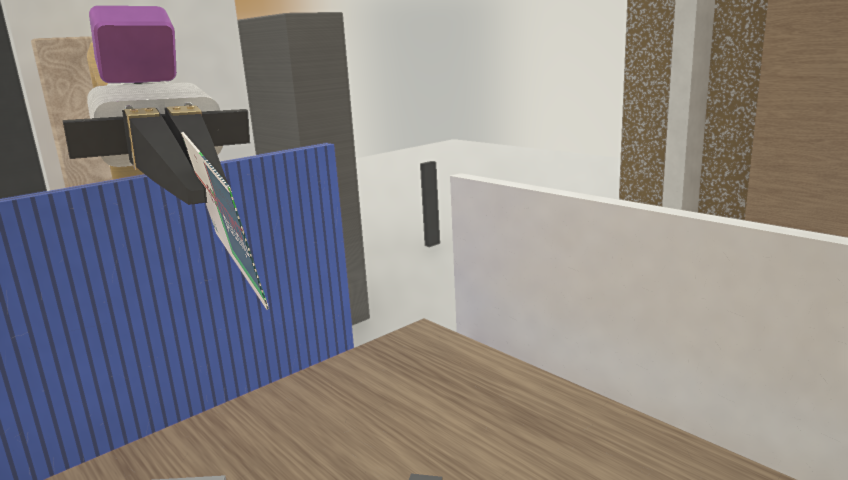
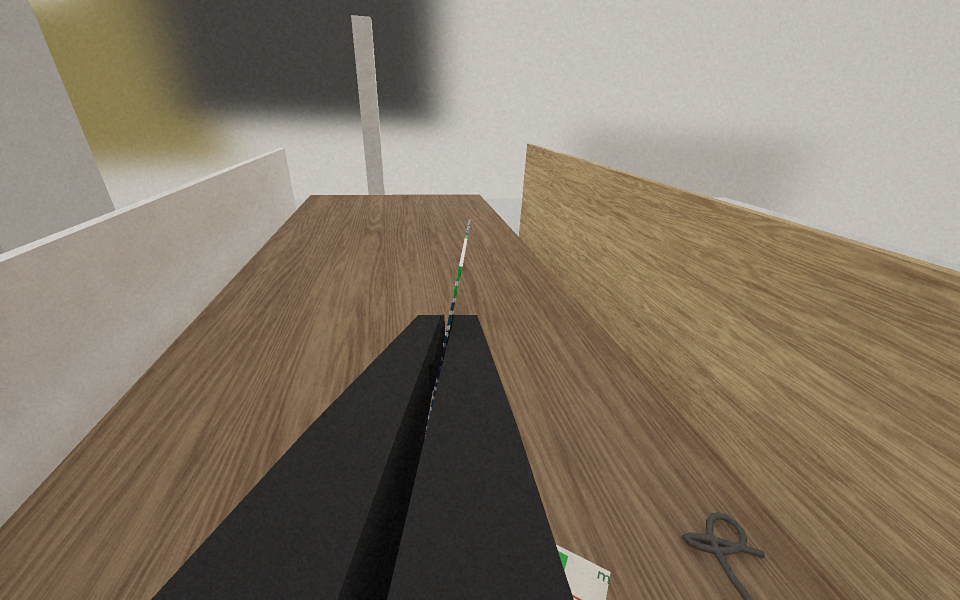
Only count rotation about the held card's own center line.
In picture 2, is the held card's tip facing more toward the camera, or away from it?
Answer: Away
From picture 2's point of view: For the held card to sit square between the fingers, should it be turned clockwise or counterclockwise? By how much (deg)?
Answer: 12 deg counterclockwise
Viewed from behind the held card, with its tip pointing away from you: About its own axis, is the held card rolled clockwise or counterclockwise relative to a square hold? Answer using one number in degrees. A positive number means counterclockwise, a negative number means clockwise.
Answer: -12
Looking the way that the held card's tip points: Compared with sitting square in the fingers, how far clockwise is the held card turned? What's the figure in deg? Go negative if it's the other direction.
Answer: 12
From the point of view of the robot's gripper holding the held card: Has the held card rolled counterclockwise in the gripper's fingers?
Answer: No
